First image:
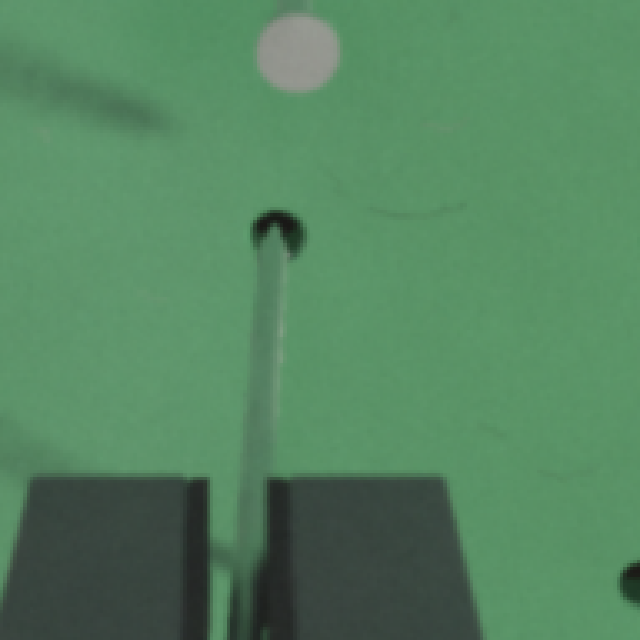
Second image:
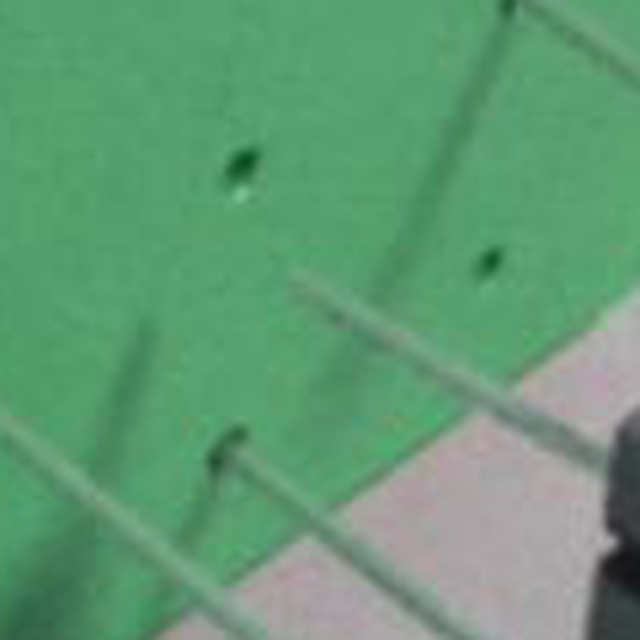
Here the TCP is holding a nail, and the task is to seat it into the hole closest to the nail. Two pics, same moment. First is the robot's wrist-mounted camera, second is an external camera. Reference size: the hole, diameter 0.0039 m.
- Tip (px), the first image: (274, 227)
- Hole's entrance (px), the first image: (276, 236)
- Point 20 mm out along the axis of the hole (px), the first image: (281, 374)
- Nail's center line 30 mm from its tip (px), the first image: (251, 537)
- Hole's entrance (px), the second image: (240, 174)
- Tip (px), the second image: (272, 268)
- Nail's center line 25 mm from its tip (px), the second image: (570, 445)
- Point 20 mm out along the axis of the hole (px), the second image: (443, 327)
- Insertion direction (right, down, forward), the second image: [-0.70, -0.59, 0.40]
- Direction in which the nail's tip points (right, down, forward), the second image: [-0.81, -0.52, 0.28]
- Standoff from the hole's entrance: 7.8 mm
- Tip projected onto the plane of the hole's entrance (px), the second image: (194, 208)
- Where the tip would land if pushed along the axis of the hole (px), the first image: (272, 179)
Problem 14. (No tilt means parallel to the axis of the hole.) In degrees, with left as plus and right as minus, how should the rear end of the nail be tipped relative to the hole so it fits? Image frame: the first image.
-4°
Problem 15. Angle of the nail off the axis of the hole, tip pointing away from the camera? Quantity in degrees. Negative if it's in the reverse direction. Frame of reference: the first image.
-10
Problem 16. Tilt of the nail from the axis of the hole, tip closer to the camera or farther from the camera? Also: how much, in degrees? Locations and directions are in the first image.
Closer, 10°
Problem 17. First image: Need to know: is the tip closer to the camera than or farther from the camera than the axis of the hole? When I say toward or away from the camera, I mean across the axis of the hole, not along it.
Closer
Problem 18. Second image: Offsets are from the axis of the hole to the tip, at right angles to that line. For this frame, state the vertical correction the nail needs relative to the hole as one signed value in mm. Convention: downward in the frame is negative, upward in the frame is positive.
+3.9 mm
